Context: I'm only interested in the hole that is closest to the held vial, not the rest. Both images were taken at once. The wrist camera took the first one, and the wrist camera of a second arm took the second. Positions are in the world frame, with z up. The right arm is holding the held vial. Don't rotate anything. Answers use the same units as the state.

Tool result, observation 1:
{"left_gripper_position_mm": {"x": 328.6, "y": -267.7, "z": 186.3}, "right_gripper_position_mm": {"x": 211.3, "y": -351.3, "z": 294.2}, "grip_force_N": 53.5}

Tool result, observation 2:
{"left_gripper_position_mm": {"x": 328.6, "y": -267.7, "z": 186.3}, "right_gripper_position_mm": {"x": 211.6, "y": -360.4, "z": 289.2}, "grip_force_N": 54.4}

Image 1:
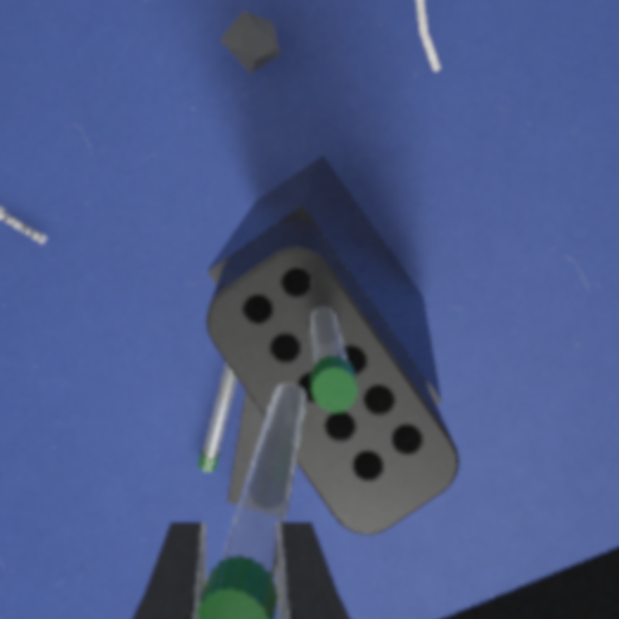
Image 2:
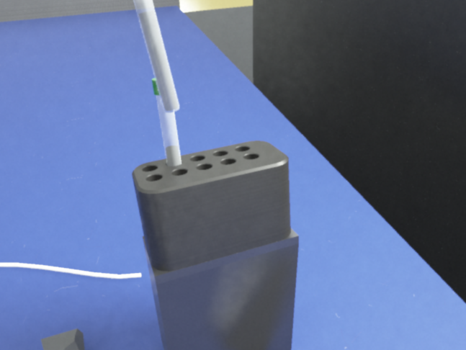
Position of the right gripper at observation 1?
{"x": 211.3, "y": -351.3, "z": 294.2}

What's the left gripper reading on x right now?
328.6 mm

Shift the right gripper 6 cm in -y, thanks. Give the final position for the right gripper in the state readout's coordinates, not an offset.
{"x": 211.6, "y": -420.4, "z": 289.2}
